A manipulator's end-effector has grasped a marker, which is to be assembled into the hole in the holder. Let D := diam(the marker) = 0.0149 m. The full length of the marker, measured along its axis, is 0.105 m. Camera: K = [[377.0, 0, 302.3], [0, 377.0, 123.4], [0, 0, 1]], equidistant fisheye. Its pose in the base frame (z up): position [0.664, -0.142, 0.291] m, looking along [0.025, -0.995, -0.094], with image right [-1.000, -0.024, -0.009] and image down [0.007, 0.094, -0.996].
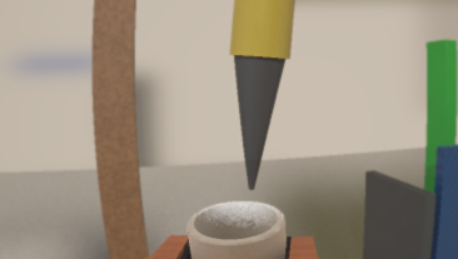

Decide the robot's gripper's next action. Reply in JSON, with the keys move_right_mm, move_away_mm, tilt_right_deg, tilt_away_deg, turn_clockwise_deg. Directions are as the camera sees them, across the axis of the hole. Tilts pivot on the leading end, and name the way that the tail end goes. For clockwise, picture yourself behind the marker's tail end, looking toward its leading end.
{"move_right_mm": -4.5, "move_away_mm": -13.4, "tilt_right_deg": -7, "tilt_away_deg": -1, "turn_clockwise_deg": 0}

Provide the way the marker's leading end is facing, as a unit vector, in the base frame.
[0.09, -0.06, -0.99]

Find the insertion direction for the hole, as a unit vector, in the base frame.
[-0.02, -0.10, -0.99]

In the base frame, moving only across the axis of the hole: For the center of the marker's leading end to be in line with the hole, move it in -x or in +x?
+x

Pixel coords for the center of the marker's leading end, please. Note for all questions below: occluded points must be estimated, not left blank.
[251, 189]

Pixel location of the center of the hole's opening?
[235, 219]

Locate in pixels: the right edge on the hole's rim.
[277, 216]

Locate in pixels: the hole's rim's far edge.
[235, 203]

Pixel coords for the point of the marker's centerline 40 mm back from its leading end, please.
[262, 30]

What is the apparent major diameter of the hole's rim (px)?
84 px

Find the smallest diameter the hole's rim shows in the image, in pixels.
36 px

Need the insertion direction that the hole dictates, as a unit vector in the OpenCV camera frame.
[0.03, 0.98, 0.20]

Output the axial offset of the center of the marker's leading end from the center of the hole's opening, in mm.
2.0 mm

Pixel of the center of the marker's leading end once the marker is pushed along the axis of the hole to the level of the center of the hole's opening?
[251, 196]
